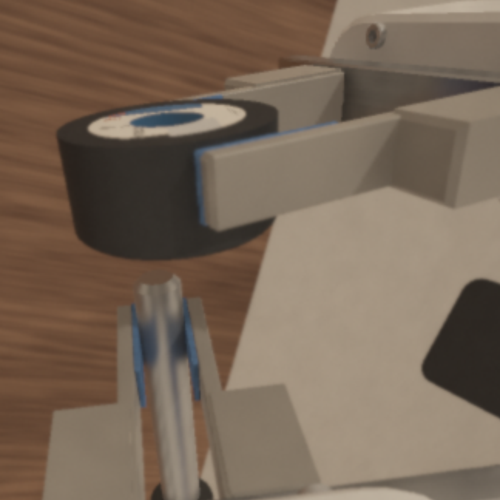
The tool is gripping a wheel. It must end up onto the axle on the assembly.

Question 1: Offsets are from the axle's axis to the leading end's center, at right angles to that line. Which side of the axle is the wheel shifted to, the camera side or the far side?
The camera side, 7.7 mm.
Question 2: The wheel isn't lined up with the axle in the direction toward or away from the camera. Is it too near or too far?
Too near
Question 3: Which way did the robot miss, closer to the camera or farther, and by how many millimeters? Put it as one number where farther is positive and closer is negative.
-7.7 mm
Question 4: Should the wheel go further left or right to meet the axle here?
left
